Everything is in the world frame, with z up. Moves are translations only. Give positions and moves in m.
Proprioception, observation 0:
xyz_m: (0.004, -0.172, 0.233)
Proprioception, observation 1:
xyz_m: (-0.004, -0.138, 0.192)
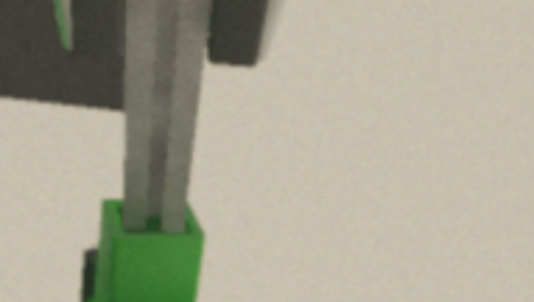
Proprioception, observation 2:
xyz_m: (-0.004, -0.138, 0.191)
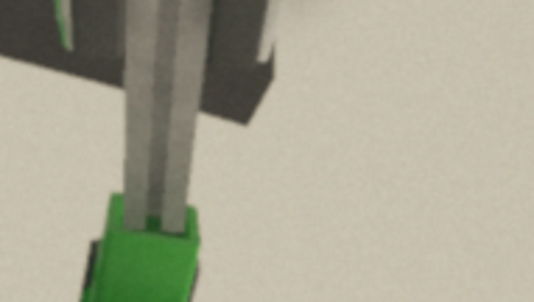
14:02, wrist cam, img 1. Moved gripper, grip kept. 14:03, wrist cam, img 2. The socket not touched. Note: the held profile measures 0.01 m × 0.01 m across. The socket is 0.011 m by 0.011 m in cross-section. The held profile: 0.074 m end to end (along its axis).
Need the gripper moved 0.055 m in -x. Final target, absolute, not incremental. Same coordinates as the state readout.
(-0.059, -0.138, 0.191)

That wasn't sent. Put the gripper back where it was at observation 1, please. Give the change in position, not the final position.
(0.000, 0.000, 0.001)
